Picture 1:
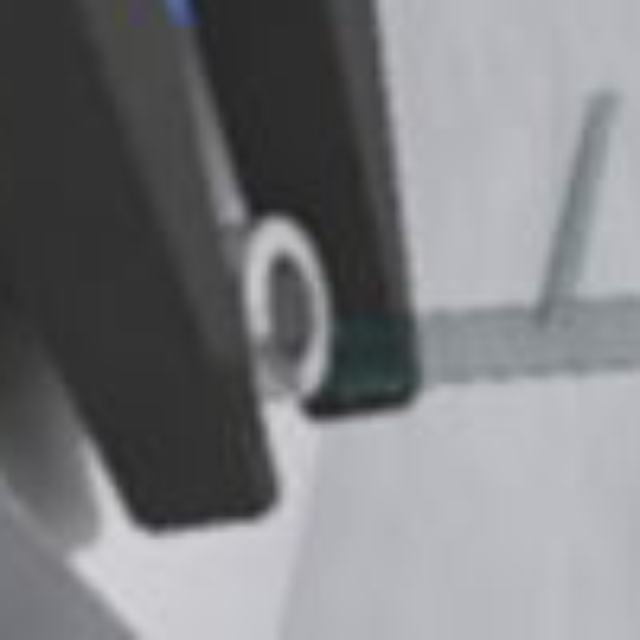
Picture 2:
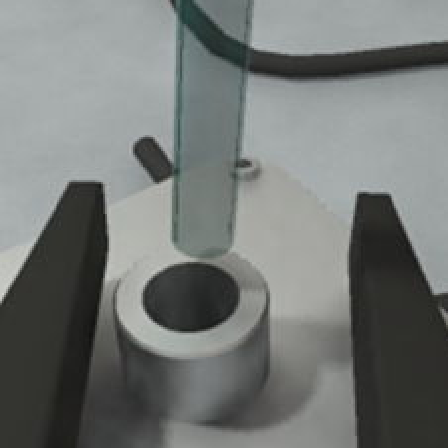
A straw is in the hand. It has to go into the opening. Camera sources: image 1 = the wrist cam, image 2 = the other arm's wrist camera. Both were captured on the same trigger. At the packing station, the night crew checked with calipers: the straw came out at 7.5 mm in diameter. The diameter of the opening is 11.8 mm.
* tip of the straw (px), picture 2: x=203, y=237
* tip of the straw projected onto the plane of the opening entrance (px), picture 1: x=297, y=361
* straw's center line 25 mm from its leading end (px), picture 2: x=212, y=57
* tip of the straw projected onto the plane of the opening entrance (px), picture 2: x=204, y=264
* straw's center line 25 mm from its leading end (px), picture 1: x=573, y=336
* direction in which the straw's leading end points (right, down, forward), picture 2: [-0.05, 0.72, 0.69]
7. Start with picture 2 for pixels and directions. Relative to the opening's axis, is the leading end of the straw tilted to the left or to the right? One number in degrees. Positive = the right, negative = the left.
-5
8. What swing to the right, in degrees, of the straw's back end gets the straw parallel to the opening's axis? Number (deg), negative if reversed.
-5
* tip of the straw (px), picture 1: x=339, y=356
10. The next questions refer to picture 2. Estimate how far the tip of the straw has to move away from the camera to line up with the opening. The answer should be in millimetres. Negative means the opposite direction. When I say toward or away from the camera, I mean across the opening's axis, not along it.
-5.2
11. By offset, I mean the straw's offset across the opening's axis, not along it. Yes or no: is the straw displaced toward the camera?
No
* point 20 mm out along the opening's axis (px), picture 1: x=479, y=283
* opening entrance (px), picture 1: x=290, y=307
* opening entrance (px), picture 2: x=190, y=296
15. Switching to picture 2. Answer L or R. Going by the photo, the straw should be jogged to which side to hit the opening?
L
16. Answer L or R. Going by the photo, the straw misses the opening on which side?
R
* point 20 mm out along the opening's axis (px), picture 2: x=180, y=165
